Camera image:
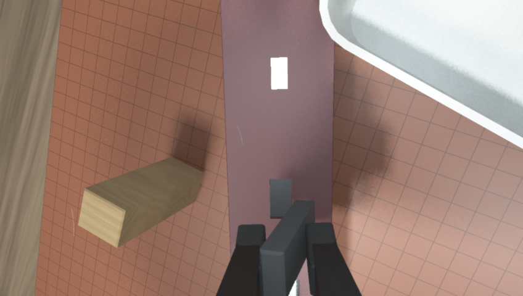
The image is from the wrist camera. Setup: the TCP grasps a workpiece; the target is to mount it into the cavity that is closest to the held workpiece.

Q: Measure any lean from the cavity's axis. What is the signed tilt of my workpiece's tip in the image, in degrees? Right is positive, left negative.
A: 18°
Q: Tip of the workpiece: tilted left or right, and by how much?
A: Right by 18°
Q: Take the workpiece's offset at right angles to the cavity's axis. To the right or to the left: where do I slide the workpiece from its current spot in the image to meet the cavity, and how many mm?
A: To the left, 9.6 mm
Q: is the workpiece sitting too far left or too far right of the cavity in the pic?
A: too far right
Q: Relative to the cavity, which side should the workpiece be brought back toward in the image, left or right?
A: Left
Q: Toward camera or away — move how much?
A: 6.1 mm toward the camera.
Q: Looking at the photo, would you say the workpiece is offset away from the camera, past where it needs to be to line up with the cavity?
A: Yes
